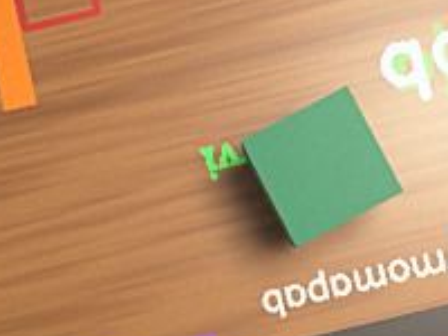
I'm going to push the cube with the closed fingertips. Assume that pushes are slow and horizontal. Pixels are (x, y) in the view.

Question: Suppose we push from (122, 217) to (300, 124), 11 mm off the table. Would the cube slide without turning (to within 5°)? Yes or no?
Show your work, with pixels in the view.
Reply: In the view, it goes mostly right.
The center of mass is at (317, 170).
The push's line passes above the center of mass.
Pushing right, above the center of mass, turns it clockwise.
Answer: No
